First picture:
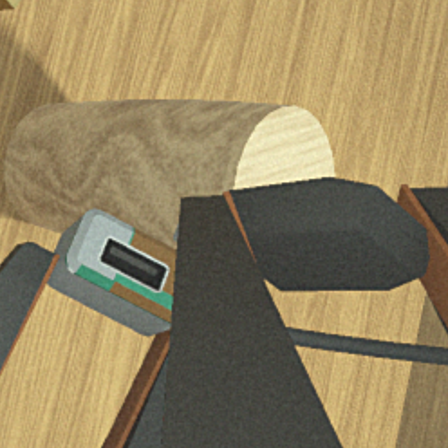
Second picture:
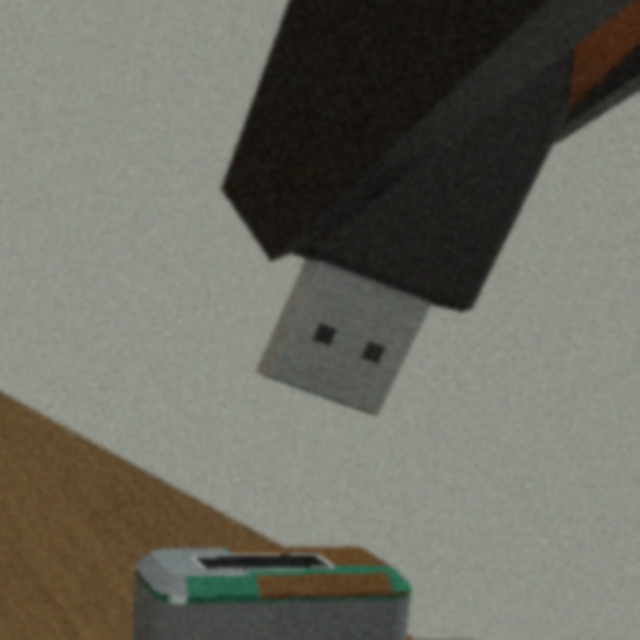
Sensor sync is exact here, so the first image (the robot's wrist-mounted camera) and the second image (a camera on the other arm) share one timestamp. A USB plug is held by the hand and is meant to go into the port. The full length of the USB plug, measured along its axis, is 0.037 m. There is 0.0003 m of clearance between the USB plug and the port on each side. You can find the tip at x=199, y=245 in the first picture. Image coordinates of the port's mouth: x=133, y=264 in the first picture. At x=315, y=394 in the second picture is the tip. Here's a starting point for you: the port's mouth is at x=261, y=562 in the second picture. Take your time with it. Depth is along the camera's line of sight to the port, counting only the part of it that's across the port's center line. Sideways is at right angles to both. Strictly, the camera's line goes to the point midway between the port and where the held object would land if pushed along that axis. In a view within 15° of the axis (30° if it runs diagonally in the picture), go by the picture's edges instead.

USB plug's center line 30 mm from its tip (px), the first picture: x=351, y=234
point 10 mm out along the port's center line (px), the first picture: x=154, y=251
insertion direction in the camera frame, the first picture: [-0.24, 0.35, 0.91]
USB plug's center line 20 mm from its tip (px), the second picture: x=405, y=199
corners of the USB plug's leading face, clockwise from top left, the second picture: x=253, y=371, x=360, y=409, x=378, y=417, x=268, y=378
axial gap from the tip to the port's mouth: 17.0 mm
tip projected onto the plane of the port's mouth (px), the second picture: x=302, y=556
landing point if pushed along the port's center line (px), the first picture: x=159, y=267

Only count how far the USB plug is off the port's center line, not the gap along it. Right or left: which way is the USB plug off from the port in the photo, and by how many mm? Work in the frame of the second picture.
Right, 4.0 mm

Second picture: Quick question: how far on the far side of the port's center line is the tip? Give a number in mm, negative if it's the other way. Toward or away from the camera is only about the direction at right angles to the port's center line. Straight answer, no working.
3.3

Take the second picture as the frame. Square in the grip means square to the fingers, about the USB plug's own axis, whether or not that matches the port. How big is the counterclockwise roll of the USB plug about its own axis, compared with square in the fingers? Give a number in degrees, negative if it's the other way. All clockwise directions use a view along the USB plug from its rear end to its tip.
-30

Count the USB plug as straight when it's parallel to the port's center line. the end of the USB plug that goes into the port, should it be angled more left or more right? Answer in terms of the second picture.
right

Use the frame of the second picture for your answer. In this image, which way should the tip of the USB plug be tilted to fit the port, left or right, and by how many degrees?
Right, 20 degrees

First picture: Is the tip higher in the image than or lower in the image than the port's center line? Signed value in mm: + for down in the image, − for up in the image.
2.9

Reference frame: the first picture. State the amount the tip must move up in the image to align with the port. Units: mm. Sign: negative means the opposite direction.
2.9
